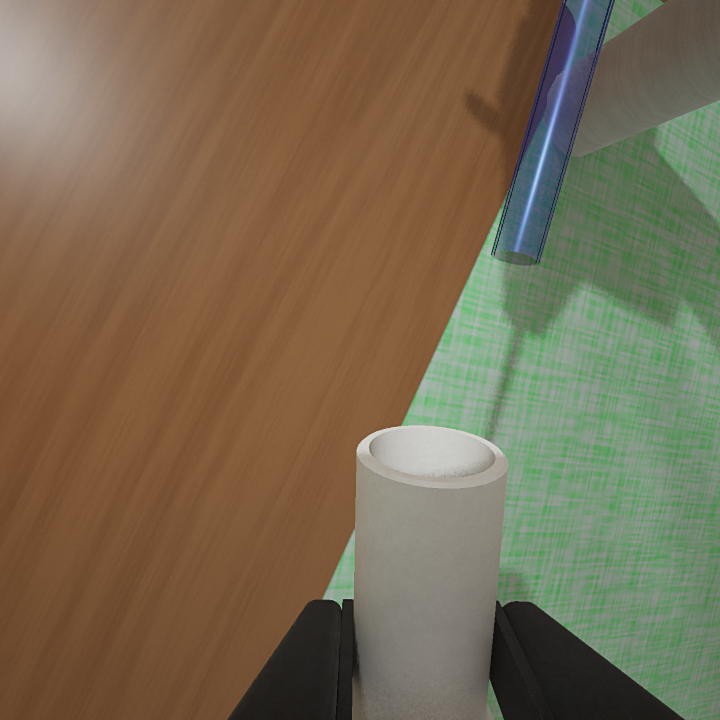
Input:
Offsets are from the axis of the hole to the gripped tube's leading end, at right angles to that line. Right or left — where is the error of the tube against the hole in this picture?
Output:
Right
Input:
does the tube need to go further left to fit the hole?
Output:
yes
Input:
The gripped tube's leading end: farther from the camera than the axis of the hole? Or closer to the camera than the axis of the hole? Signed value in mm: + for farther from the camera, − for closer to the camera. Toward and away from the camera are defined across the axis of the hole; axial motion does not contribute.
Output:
-2.5
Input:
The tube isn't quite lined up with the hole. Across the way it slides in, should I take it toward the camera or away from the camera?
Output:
away
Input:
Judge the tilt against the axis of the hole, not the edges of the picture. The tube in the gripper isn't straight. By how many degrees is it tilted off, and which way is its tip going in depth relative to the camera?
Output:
11°, tip toward the camera
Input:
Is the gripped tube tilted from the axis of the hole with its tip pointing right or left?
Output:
left
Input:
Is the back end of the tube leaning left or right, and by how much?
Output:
Right, 11°
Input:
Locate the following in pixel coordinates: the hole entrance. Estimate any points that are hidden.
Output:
(430, 449)
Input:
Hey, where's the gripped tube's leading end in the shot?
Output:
(514, 258)
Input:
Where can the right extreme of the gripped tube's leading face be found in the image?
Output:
(539, 263)
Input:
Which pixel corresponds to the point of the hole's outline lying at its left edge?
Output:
(370, 441)
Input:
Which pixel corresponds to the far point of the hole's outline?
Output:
(436, 428)
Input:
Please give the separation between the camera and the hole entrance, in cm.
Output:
4.8 cm
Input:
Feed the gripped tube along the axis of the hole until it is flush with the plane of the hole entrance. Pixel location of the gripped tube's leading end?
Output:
(496, 466)
